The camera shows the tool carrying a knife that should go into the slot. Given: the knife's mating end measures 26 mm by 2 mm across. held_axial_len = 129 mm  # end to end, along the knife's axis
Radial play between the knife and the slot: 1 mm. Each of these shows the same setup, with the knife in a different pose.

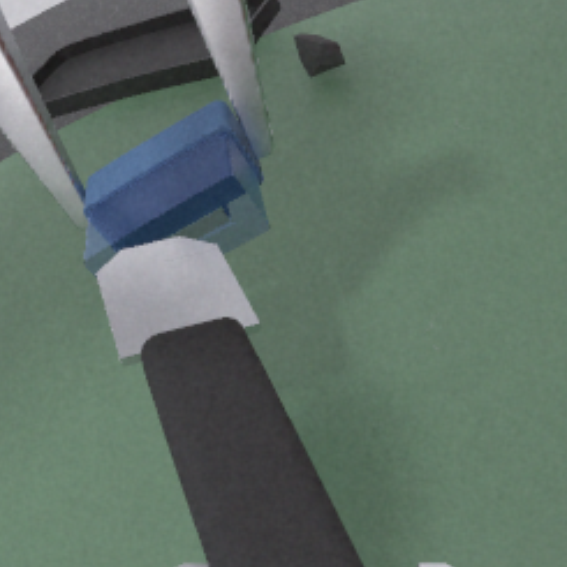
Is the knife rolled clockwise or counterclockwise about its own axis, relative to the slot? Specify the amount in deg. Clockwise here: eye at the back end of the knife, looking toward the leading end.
Clockwise, 26°

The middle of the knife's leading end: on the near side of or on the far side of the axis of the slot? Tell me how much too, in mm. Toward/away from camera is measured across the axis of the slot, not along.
Near side, 8.1 mm

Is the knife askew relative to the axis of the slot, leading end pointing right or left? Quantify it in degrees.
Left, 10°

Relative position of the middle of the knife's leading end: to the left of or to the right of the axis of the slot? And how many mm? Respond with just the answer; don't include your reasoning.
Left, 5.6 mm
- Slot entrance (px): (175, 244)

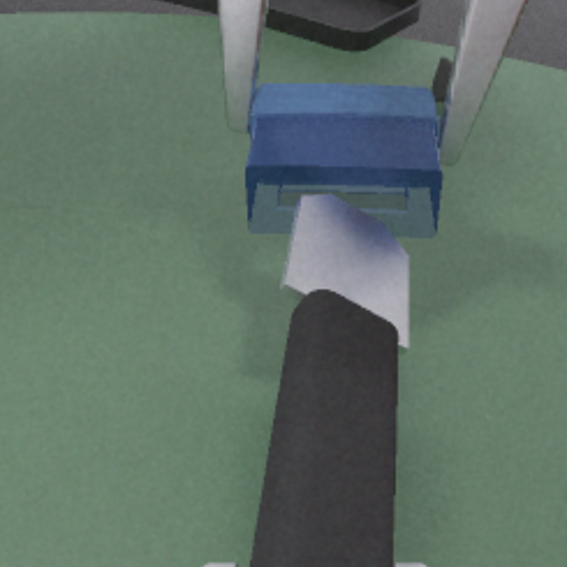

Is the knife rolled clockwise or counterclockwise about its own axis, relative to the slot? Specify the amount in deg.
Clockwise, 31°

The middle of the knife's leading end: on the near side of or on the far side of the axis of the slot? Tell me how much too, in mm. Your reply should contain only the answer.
Far side, 0.5 mm

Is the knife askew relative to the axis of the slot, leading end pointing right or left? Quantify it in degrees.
Right, 3°

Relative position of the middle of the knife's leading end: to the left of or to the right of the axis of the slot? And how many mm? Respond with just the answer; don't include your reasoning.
Right, 2.7 mm
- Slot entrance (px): (343, 201)

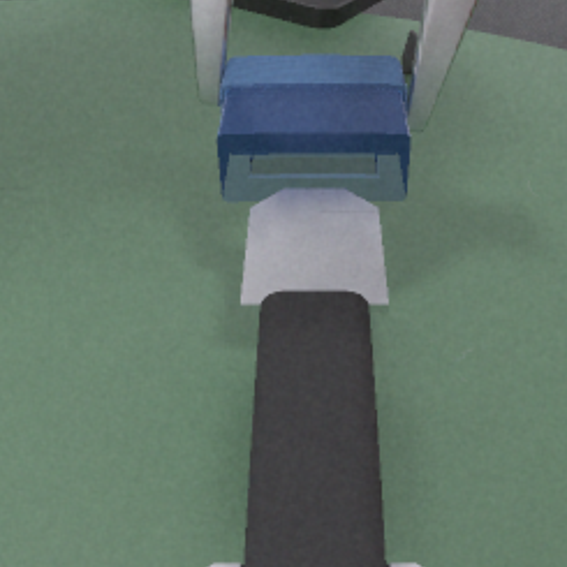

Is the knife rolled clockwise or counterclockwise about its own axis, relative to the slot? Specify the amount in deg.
0°

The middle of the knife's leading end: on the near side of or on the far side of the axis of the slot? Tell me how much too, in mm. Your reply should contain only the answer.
0.0 mm

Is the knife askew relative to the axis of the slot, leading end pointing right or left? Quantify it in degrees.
0°

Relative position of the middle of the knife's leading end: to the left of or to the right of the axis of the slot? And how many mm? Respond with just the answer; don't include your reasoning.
0.0 mm
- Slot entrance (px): (314, 167)

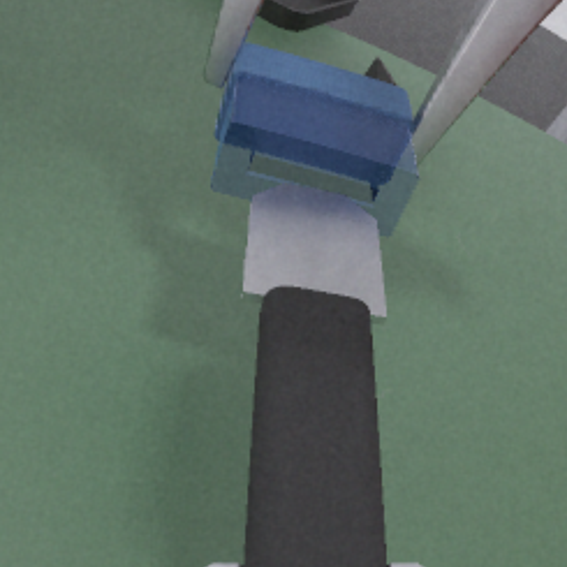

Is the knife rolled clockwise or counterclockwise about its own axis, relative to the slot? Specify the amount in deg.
Counterclockwise, 5°

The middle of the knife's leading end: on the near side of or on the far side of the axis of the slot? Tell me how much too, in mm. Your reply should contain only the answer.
Far side, 0.8 mm

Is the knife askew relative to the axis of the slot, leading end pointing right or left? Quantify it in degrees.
0°

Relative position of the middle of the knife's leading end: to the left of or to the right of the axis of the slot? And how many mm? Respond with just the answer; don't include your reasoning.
Left, 0.1 mm
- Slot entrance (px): (314, 181)

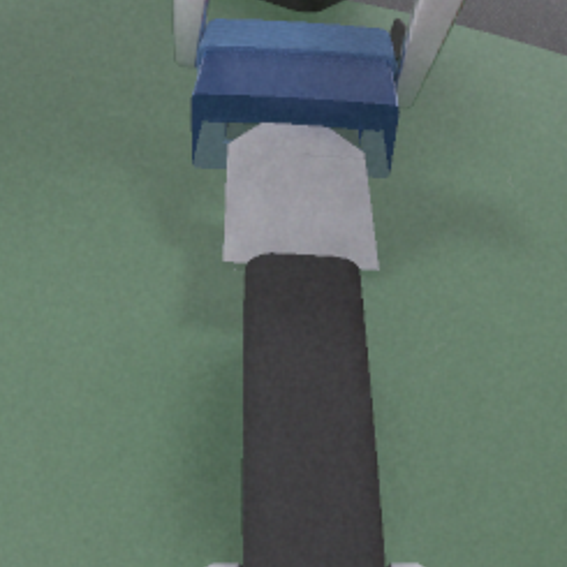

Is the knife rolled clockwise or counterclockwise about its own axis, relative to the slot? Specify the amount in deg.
Clockwise, 3°

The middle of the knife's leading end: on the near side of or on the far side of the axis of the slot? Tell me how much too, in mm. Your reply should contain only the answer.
Near side, 4.7 mm

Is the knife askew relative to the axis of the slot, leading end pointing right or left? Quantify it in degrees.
Left, 3°

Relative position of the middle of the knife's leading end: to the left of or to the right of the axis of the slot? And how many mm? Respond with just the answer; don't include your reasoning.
Right, 0.3 mm
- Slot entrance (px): (293, 135)

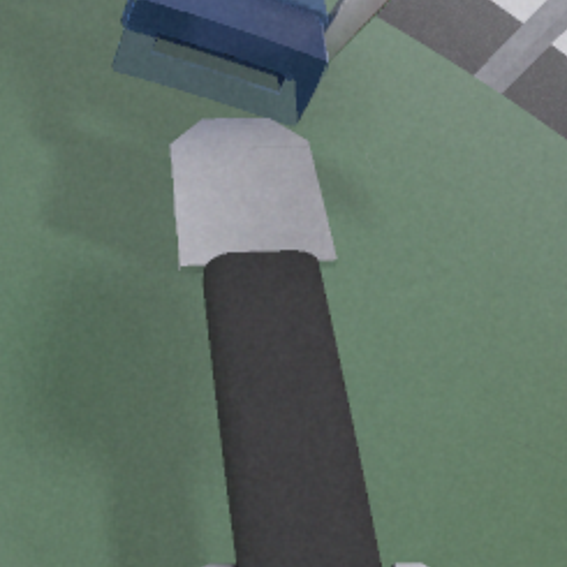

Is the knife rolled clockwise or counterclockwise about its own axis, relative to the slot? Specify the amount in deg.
Counterclockwise, 18°

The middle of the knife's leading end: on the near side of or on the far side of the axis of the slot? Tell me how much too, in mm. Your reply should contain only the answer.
Far side, 4.7 mm

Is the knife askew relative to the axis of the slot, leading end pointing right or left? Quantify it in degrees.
Left, 7°

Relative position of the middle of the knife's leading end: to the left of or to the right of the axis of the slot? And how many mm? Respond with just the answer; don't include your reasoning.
Right, 3.8 mm
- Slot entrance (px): (220, 63)

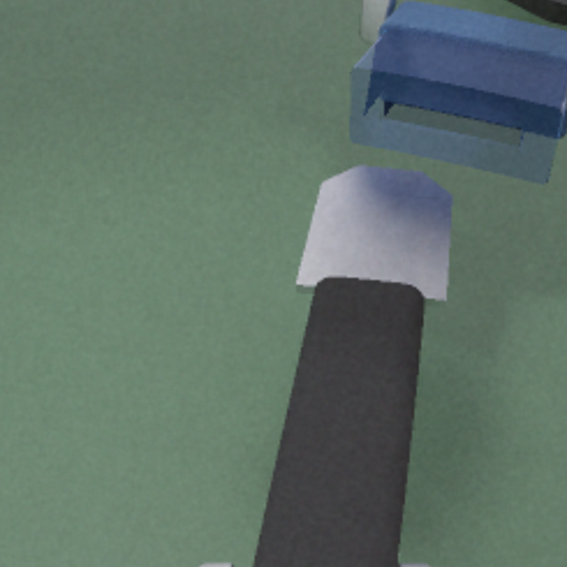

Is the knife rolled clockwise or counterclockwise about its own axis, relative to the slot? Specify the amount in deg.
0°

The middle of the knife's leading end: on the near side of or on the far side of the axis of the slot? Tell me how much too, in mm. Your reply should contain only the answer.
Far side, 14.8 mm

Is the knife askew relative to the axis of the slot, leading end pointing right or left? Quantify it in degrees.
Left, 12°

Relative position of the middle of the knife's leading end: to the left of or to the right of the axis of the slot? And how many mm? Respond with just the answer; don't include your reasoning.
Left, 6.3 mm
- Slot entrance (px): (451, 124)

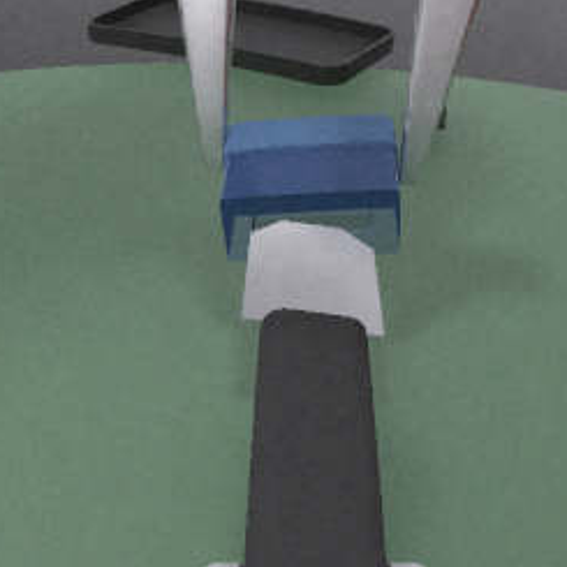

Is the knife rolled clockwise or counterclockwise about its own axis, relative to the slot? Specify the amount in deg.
Clockwise, 13°

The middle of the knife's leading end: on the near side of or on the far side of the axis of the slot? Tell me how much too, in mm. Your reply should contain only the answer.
Near side, 7.0 mm

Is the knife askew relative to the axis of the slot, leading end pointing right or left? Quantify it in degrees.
Left, 1°
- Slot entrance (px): (311, 225)
